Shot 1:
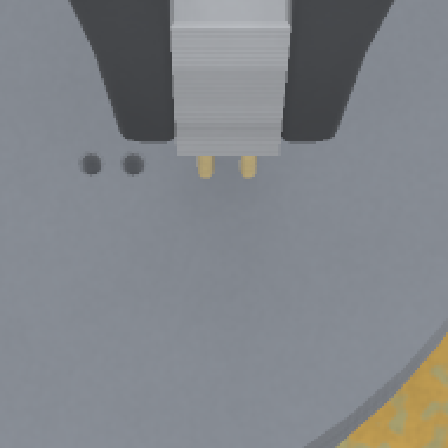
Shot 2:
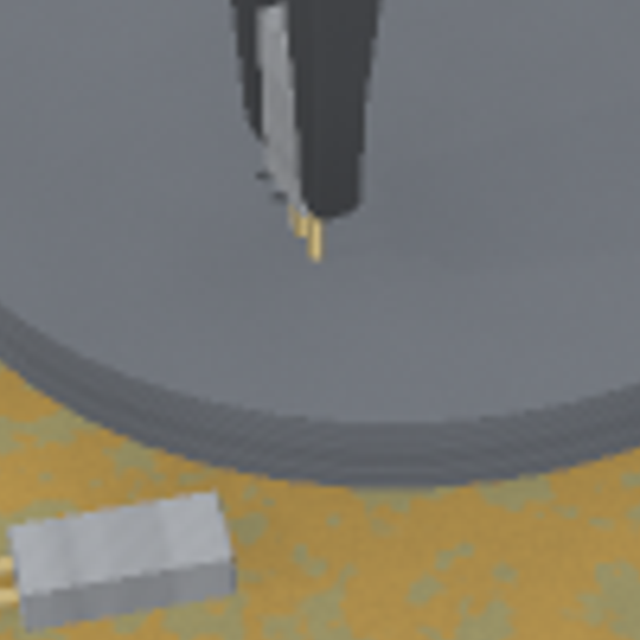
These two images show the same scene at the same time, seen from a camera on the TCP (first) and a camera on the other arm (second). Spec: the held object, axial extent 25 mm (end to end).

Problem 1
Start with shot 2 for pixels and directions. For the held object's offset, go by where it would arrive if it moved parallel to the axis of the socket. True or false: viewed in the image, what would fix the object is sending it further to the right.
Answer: False
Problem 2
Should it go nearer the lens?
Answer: No
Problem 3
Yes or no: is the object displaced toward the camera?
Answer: Yes
